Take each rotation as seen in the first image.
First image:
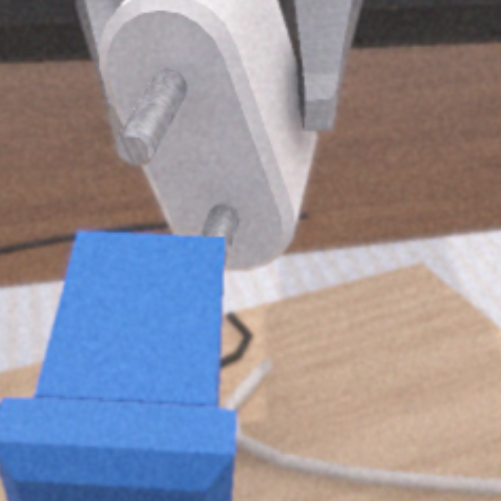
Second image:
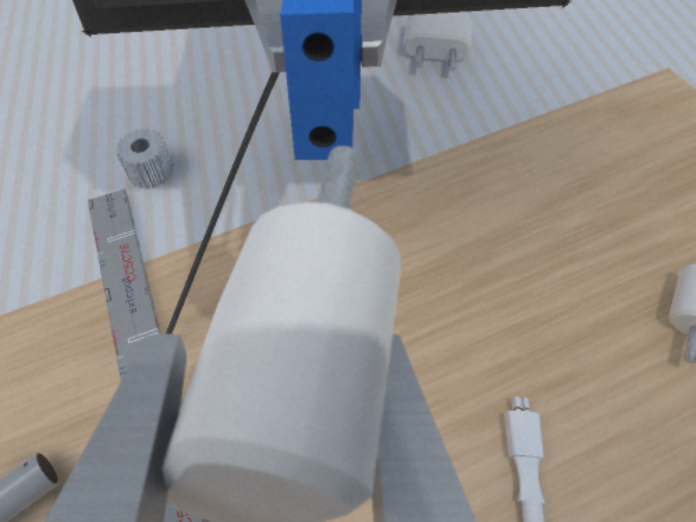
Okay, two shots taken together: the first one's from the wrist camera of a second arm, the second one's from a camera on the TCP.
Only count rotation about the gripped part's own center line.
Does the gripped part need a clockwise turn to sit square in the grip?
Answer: Yes
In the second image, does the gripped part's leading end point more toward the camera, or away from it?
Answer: Away
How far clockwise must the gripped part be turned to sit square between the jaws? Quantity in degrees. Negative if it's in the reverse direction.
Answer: 19
